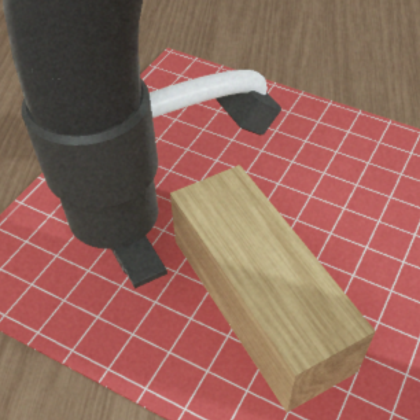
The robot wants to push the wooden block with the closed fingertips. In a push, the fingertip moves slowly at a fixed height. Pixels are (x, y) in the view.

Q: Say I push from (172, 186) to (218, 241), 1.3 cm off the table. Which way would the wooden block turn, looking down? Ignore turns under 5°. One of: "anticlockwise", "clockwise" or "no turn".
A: no turn
